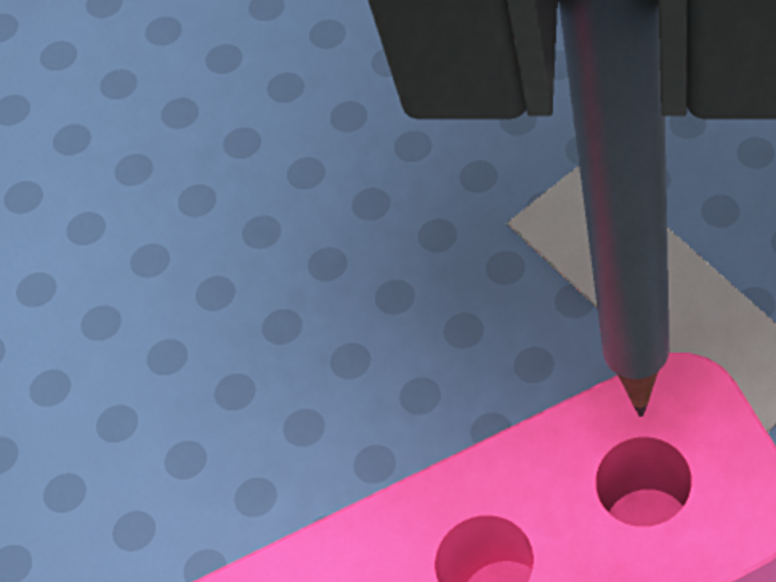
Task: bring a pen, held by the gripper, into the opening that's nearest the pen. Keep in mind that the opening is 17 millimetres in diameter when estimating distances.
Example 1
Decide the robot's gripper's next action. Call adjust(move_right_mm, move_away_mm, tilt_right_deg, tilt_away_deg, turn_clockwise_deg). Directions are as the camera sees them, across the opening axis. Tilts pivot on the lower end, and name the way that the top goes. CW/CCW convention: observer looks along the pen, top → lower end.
adjust(-0.4, 1.8, 0, 0, 0)
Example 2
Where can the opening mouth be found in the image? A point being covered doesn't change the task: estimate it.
(643, 481)
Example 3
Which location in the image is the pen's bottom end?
(641, 414)
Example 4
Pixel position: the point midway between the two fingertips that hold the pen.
(609, 15)
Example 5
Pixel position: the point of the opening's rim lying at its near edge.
(647, 526)
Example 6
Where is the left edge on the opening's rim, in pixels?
(595, 485)
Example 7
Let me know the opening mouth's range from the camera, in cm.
22.3 cm
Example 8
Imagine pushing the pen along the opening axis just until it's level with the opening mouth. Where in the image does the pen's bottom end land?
(646, 490)
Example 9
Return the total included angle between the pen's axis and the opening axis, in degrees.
0 deg
